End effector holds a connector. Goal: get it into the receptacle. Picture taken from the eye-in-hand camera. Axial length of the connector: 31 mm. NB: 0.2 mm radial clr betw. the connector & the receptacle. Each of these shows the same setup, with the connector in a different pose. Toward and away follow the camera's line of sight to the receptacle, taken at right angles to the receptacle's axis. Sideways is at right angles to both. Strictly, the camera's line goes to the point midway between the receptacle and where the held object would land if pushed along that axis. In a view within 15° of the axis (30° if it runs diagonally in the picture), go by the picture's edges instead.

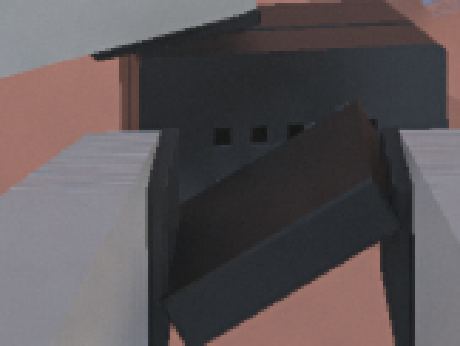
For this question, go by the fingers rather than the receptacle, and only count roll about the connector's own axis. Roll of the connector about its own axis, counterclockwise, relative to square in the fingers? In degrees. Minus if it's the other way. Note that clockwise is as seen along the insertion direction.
+30
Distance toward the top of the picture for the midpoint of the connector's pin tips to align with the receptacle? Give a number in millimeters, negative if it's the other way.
+0.8
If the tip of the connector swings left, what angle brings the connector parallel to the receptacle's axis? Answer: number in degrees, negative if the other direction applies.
+10
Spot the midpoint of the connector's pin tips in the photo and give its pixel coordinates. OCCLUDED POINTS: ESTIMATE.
x=279, y=147
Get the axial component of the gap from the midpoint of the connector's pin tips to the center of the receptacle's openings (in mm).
1.3

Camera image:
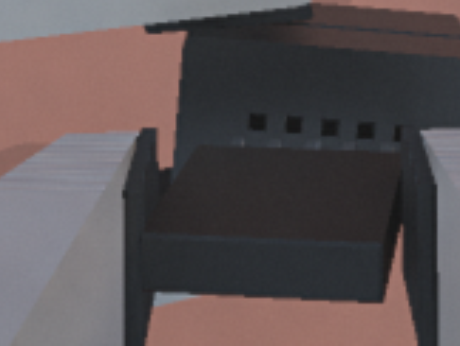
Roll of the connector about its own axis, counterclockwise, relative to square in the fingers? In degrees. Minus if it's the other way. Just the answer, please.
0
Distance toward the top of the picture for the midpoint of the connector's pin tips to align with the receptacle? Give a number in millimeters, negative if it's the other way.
+0.2
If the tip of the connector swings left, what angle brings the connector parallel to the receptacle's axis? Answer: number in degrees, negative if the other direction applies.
+9
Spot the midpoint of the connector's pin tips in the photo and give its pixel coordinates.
x=313, y=145
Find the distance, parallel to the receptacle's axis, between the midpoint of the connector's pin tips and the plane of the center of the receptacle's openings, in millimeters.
Hard to tell from nearly end-on: roughly 2 to 19 mm. A look from the side would settle it.

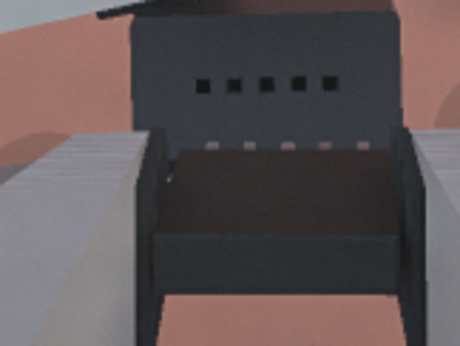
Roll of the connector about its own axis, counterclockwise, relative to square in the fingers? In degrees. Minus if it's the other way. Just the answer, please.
0
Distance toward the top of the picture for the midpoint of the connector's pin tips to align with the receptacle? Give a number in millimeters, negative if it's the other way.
-0.8
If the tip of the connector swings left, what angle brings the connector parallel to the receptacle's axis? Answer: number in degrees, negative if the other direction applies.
+2
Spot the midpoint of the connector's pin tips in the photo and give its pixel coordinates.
x=287, y=147
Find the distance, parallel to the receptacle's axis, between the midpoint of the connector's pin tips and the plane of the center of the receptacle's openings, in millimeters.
Hard to tell from nearly end-on: roughly 22 to 42 mm. A look from the side would settle it.

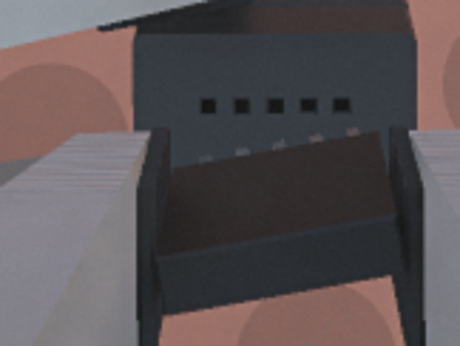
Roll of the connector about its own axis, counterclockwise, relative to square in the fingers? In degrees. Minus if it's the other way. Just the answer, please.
+10
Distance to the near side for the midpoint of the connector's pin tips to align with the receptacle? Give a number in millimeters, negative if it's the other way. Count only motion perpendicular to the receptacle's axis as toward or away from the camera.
-2.8
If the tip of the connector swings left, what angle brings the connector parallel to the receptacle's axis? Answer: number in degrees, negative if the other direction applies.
0
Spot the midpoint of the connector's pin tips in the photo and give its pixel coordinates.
x=279, y=147
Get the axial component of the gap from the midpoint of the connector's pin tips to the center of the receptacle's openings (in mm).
17.5

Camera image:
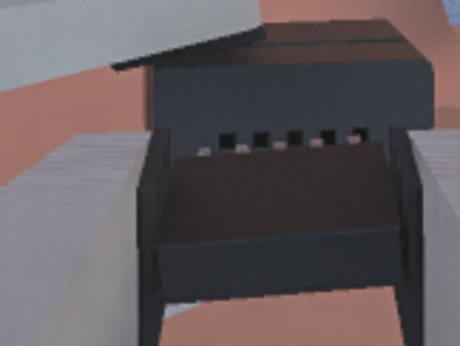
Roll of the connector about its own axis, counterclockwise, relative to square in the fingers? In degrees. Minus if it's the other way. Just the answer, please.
+4
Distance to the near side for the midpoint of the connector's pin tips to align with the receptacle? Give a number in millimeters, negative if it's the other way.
-5.2
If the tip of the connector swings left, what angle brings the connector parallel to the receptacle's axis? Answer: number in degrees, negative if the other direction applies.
+7
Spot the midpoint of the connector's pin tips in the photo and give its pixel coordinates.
x=279, y=147
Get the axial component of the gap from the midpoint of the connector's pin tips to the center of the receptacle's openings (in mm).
17.6
